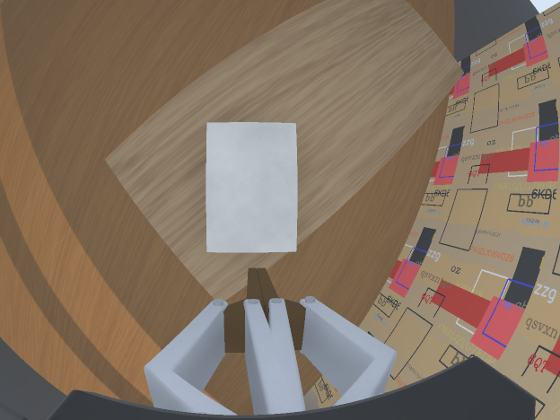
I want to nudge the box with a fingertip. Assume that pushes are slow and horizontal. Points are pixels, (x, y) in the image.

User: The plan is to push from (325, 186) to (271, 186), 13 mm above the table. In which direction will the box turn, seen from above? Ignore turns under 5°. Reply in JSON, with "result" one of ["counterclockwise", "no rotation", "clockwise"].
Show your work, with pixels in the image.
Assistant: In the image, it goes mostly left.
The center of mass is at (251, 187).
The push's line passes through the center of mass.
Pushing left, through the center of mass, slides it with almost no turn.
Answer: {"result": "no rotation"}
